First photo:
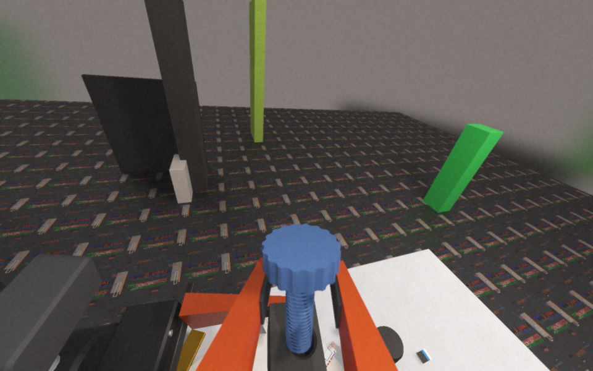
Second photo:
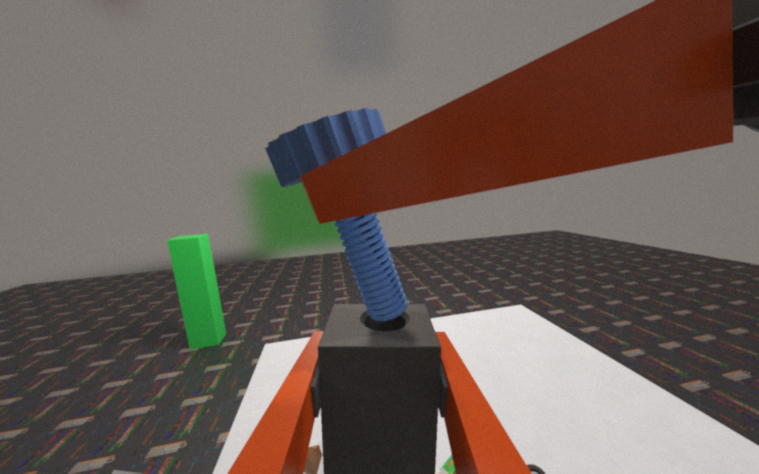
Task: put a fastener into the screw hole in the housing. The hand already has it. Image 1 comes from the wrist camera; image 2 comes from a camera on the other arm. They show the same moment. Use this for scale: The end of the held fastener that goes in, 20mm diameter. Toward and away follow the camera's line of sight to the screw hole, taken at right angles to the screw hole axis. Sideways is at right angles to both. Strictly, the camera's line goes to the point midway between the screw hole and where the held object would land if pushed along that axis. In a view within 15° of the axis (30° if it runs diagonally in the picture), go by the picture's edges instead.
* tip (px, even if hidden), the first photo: x=298, y=340
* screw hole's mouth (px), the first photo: x=301, y=339
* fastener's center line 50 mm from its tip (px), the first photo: x=300, y=288
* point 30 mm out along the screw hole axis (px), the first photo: x=306, y=324
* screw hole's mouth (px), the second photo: x=384, y=317
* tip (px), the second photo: x=388, y=310
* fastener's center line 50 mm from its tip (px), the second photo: x=353, y=213
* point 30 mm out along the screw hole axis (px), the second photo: x=385, y=259
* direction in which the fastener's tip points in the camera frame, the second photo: [0.32, 0.92, 0.23]
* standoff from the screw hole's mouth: 5 mm
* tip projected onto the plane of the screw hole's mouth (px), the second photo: x=388, y=320
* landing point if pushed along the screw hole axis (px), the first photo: x=297, y=342
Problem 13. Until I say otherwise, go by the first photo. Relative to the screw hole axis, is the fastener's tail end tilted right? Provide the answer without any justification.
no
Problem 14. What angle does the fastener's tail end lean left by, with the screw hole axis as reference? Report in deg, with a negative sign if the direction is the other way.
12
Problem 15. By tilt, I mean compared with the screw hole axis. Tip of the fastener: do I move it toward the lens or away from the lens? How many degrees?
Away from the lens, 14°
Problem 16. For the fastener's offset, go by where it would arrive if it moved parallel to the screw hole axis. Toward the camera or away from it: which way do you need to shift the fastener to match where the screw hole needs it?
Away
